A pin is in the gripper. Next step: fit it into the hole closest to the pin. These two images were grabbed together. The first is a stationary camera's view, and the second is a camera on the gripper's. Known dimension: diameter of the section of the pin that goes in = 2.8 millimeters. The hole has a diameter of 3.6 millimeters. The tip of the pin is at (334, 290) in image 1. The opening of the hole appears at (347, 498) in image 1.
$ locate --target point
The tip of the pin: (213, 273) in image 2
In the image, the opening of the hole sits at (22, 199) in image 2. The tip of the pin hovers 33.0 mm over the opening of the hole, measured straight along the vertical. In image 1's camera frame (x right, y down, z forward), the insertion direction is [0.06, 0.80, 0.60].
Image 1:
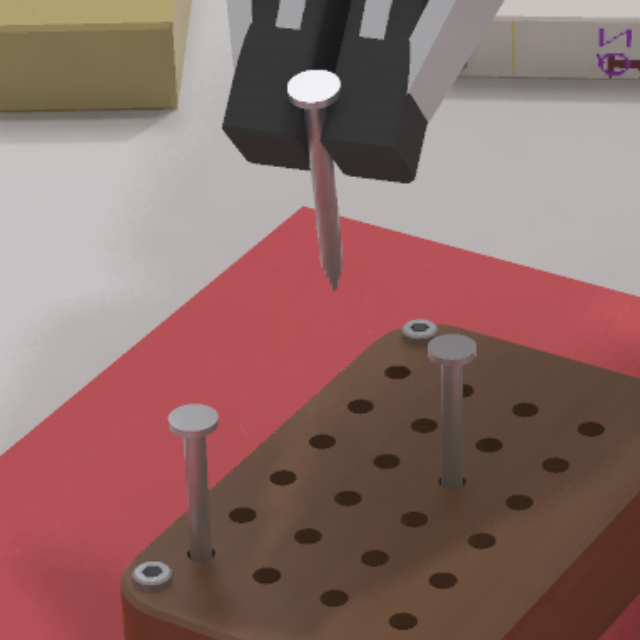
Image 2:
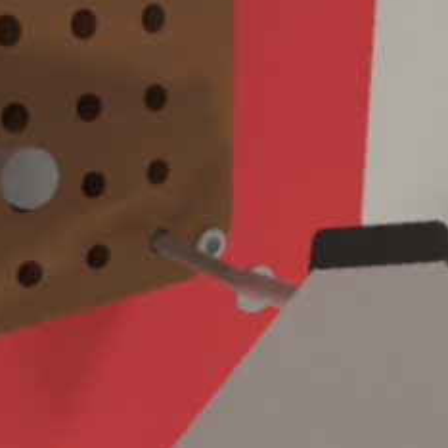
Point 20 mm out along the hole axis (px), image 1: (344, 366)
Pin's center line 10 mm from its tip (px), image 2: (289, 296)
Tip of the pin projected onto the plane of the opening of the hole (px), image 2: (45, 188)
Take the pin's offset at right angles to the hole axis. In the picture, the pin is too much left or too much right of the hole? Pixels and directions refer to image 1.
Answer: Too much left
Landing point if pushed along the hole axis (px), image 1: (340, 511)
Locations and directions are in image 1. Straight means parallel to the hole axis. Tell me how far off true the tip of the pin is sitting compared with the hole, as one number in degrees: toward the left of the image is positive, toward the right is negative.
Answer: -3°
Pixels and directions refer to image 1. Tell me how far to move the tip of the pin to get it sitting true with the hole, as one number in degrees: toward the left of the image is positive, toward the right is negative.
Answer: 3°
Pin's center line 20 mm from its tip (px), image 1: (321, 160)
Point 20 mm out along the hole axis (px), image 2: (117, 249)
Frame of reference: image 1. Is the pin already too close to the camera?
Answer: Yes
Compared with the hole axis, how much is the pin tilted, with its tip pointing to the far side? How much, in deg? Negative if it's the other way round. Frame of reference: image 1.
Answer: 10
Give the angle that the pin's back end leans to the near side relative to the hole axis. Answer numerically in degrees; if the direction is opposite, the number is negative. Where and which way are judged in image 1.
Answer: 10
